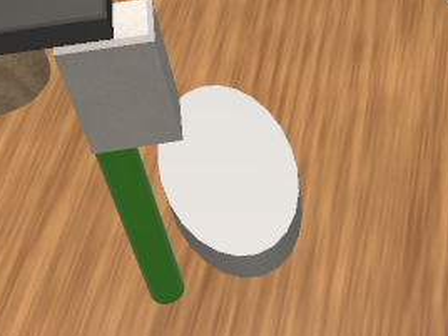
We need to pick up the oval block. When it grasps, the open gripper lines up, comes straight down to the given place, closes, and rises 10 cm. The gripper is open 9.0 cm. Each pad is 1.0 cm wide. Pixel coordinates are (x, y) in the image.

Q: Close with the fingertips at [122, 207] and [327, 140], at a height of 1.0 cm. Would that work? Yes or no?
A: Yes
